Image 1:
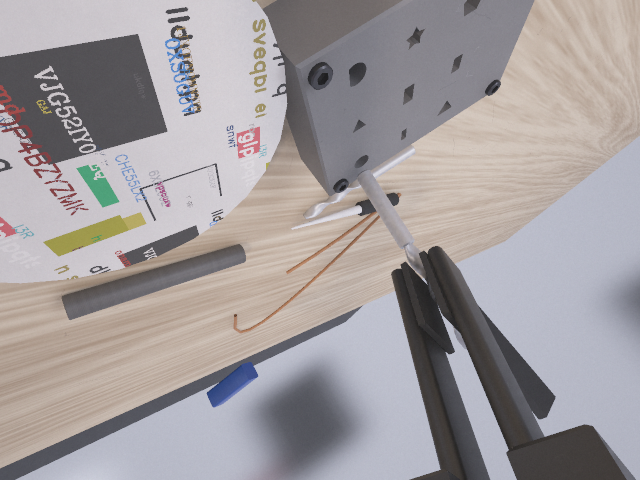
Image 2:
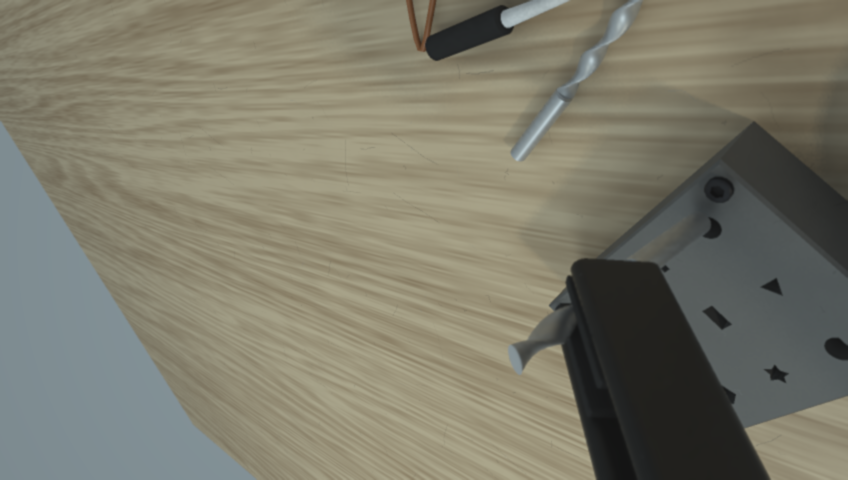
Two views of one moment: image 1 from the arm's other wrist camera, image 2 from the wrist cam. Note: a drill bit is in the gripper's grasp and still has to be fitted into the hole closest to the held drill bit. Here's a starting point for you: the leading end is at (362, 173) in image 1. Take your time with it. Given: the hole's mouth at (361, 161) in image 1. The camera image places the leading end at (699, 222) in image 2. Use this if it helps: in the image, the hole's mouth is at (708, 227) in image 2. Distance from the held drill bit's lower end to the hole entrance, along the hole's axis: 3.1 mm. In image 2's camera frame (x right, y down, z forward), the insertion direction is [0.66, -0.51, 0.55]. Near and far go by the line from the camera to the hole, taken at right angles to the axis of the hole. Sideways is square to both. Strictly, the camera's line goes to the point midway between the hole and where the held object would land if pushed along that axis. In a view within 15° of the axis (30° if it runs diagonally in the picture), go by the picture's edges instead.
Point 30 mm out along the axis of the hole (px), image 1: (408, 217)
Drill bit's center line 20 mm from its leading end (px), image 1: (388, 214)
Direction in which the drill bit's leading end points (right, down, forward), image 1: [-0.48, -0.85, 0.24]
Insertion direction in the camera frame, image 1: [-0.53, -0.76, 0.37]
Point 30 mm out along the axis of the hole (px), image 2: (658, 290)
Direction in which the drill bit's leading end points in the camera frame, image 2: [0.73, -0.36, 0.59]
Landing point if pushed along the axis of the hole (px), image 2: (704, 216)
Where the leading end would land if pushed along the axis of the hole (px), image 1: (358, 168)
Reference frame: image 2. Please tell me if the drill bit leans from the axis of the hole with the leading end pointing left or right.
Right
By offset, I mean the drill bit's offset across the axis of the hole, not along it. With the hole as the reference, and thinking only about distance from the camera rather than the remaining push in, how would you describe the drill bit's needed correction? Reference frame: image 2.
Further from the camera
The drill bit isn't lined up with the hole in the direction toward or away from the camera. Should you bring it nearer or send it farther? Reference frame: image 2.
Farther
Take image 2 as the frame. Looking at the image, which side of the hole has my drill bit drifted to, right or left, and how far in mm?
Left, 2.6 mm
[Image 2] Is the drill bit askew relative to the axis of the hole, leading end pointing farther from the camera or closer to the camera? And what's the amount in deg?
6 degrees farther
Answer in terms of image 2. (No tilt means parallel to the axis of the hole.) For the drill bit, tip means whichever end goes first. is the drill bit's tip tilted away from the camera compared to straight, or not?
yes
